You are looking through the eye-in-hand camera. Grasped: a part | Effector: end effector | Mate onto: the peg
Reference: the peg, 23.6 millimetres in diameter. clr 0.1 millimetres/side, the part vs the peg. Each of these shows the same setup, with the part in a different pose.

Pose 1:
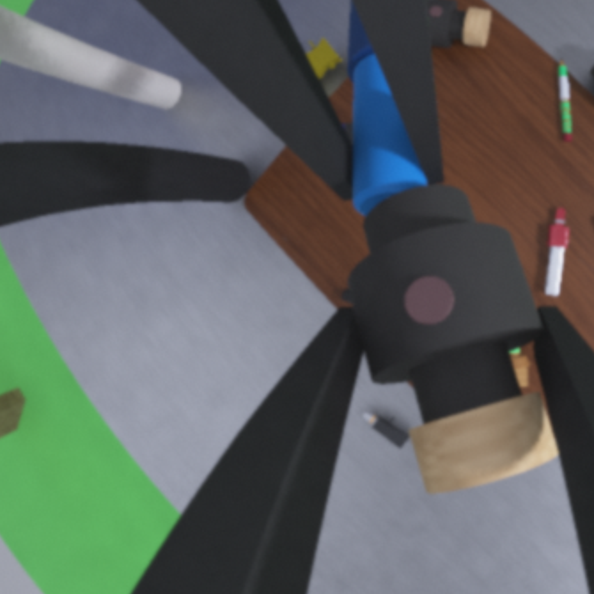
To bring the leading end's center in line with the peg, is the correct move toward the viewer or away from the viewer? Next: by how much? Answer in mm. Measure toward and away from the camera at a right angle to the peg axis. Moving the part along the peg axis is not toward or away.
away, 0.5 mm
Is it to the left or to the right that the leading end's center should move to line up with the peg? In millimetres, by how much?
left, 7.6 mm
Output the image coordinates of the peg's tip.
[391, 207]
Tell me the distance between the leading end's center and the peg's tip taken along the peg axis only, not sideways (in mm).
3.3 mm

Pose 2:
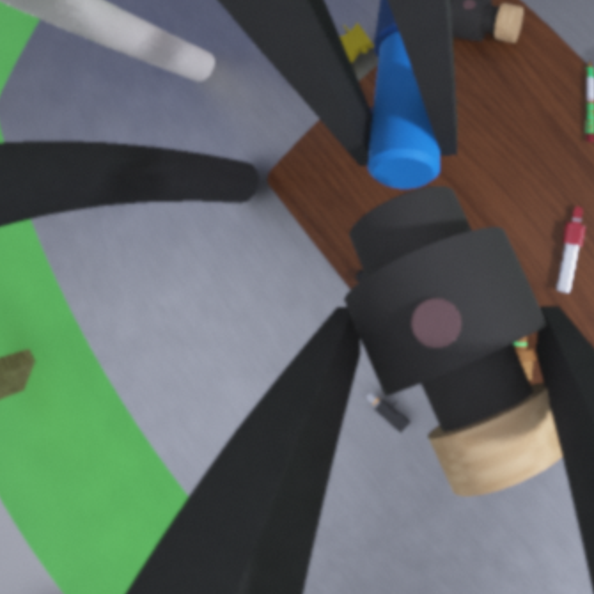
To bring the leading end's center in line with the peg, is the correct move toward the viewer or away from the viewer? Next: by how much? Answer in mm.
away, 6.9 mm
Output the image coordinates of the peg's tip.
[403, 174]
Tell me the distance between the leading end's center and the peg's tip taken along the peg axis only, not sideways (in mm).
18.5 mm

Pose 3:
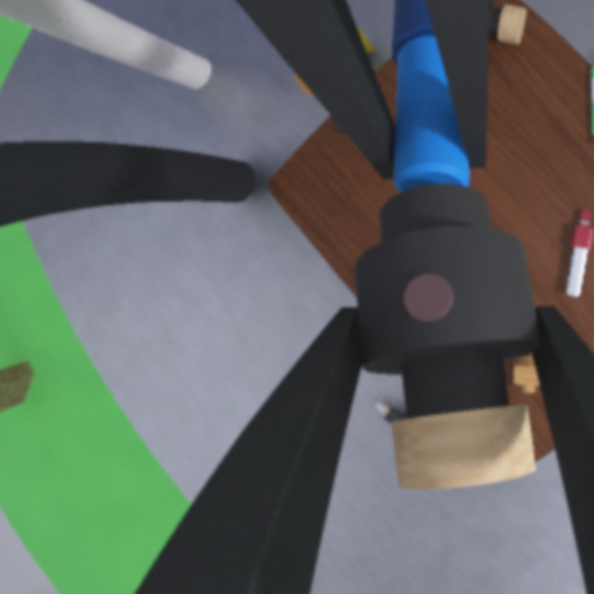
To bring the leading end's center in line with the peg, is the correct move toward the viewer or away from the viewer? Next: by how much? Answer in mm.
toward, 2.1 mm
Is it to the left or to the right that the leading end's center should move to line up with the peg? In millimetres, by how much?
left, 0.3 mm
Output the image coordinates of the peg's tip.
[431, 188]
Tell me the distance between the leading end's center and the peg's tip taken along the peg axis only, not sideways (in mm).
6.9 mm

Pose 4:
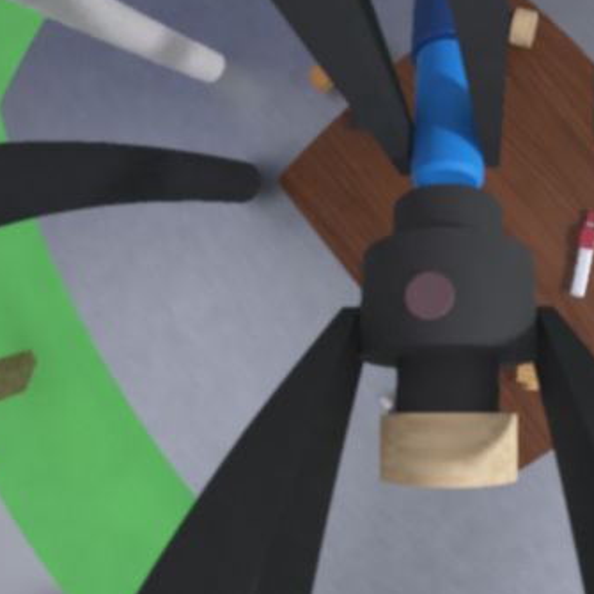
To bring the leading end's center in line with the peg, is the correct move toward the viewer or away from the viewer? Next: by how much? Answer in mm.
away, 4.1 mm
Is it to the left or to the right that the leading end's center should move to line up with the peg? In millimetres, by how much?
0.0 mm
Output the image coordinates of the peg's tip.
[447, 185]
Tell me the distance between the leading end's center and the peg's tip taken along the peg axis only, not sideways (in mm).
11.3 mm

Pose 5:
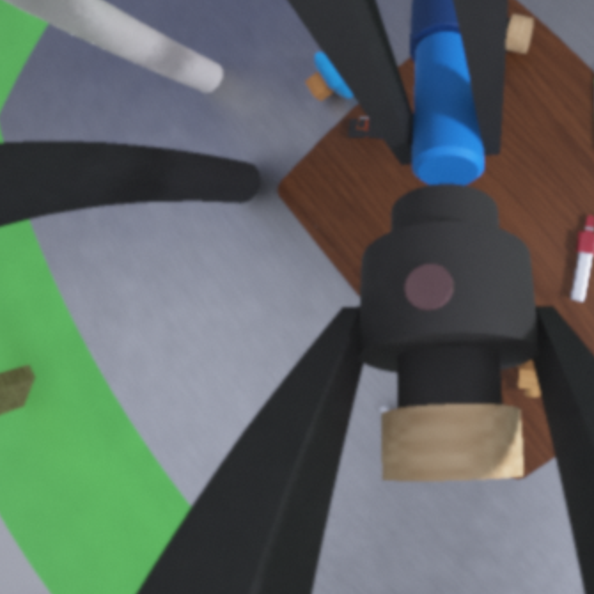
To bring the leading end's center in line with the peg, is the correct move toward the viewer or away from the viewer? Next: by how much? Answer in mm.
toward, 2.2 mm
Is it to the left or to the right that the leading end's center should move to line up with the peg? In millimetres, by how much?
right, 1.5 mm
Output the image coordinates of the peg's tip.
[448, 172]
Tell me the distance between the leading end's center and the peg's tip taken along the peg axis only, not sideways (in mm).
14.1 mm

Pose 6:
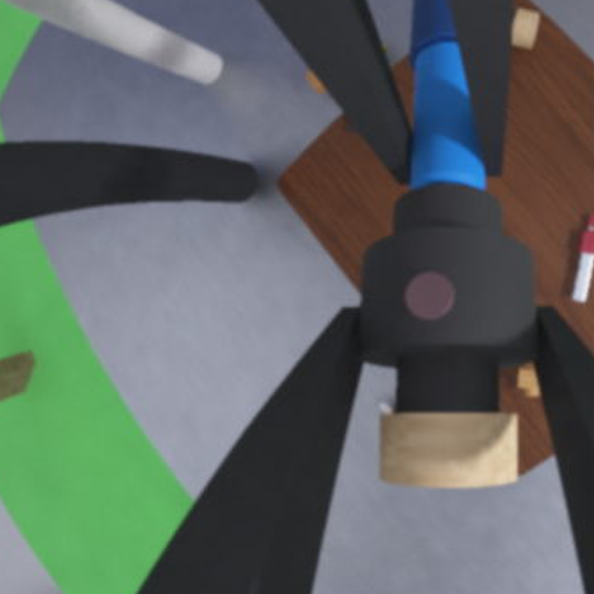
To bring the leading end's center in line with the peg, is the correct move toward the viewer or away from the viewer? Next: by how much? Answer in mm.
0.0 mm
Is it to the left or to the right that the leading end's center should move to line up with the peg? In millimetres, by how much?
0.0 mm
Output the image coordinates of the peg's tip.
[447, 195]
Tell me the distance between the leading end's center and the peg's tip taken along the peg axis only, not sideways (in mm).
5.0 mm
